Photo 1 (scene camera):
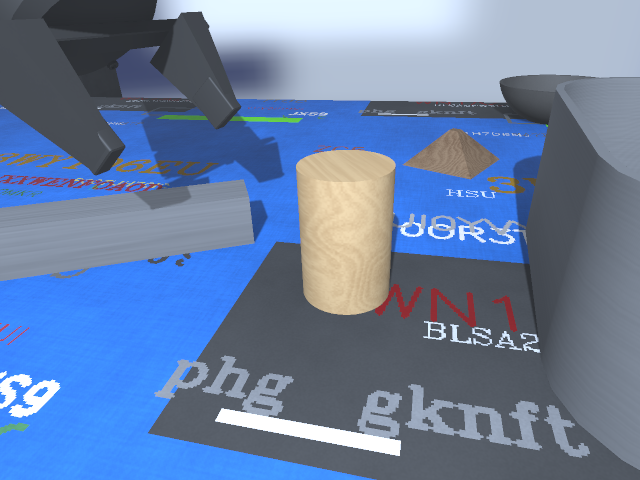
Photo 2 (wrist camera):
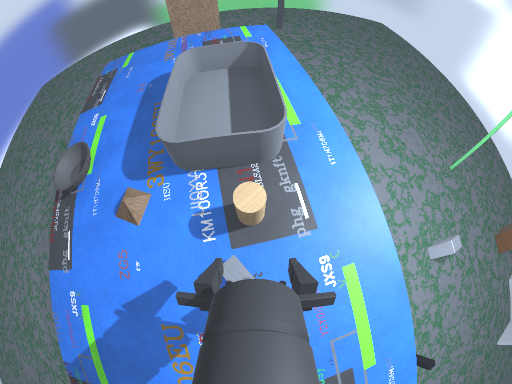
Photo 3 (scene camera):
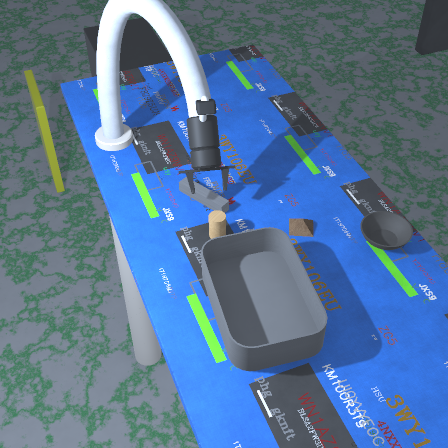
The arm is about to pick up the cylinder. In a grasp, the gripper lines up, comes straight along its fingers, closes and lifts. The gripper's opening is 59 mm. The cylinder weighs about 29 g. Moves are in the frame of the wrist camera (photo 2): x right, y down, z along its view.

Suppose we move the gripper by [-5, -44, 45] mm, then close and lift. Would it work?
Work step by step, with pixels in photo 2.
Open fingertips: [223, 211] and [277, 212]
Their height above the table: 33 mm
Way in: clear.
The fingers overlap it by 18 mm from their tips.
Width at the pads: 31 mm
Once gripped, the pads press on it about 20° from head-on.
Weight: about 29 g
Center of mass: [250, 205]
The pads can hold that.
Answer: Yes.

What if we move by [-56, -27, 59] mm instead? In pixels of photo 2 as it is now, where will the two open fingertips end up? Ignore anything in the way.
[185, 224] and [233, 225]

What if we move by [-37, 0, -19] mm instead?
[177, 269] and [246, 273]
